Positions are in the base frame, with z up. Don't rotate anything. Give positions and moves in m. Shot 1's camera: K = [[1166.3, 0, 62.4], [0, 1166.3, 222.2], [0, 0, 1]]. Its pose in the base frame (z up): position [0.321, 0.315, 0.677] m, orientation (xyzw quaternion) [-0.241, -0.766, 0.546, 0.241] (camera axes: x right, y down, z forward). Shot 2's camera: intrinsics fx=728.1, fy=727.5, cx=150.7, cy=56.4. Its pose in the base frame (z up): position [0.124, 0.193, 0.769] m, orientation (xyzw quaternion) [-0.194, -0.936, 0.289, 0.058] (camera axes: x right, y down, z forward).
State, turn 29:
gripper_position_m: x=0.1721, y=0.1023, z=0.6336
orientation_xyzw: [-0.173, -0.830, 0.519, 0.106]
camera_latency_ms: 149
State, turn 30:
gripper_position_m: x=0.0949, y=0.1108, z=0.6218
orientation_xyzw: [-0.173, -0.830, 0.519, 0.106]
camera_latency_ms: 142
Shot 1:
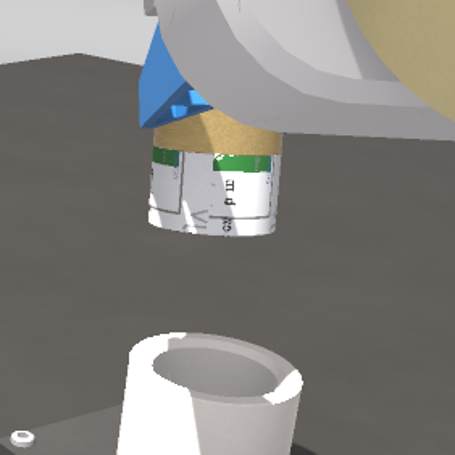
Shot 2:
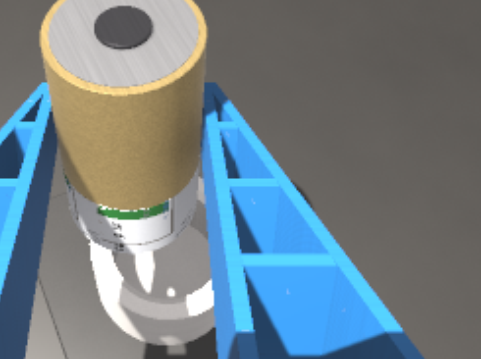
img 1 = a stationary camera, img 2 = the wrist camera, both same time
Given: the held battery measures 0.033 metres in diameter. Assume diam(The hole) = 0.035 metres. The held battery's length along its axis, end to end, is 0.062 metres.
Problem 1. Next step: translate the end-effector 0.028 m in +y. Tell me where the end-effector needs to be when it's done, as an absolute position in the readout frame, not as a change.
x=0.0949, y=0.1388, z=0.6218
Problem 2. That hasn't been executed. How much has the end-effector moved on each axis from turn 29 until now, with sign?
x=-0.0772, y=0.0085, z=-0.0118
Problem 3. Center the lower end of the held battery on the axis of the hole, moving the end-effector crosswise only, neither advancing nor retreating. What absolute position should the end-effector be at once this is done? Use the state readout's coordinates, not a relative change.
x=0.0848, y=0.1112, z=0.6218
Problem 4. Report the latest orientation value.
[-0.173, -0.830, 0.519, 0.106]
